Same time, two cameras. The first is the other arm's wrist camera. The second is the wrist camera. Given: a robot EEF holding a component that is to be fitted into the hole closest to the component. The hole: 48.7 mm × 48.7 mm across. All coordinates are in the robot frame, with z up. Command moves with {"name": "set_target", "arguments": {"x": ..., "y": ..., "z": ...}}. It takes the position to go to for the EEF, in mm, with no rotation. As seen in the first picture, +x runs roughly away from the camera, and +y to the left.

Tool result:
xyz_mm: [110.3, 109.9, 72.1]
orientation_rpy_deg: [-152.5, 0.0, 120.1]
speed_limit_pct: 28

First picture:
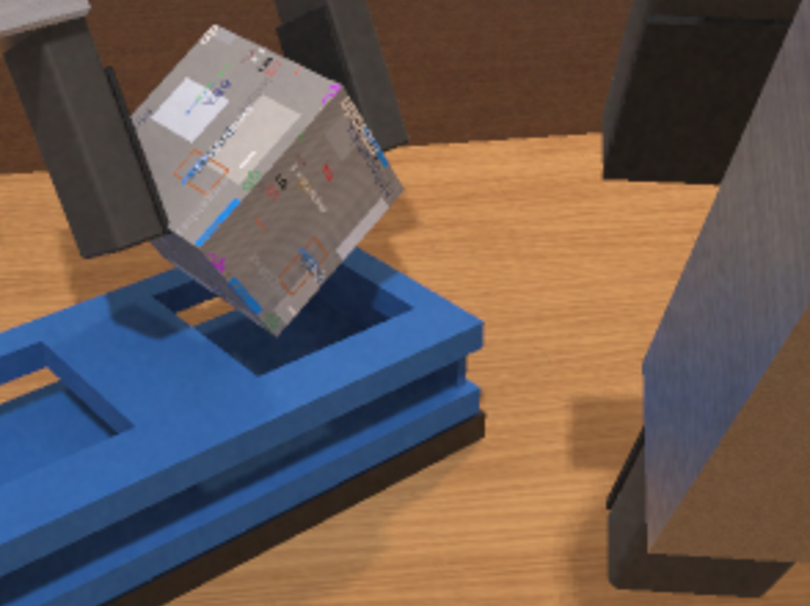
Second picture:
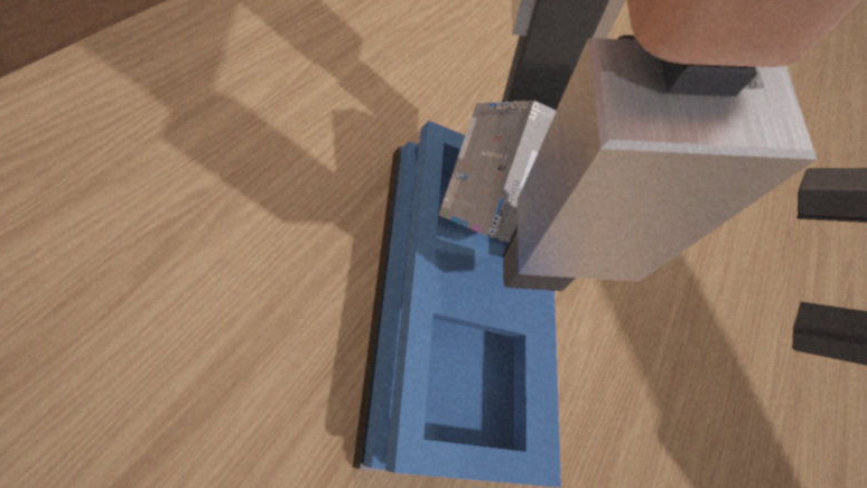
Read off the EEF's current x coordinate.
110.3

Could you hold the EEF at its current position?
{"name": "set_target", "arguments": {"x": 110.3, "y": 109.9, "z": 72.1}}
